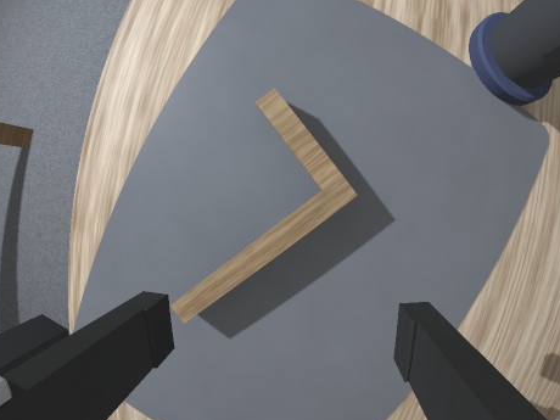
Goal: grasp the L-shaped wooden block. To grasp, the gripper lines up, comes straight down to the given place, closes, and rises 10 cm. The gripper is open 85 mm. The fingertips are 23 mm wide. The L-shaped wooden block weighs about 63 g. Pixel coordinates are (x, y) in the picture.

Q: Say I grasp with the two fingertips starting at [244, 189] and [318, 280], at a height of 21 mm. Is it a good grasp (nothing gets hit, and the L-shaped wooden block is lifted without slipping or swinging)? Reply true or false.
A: true
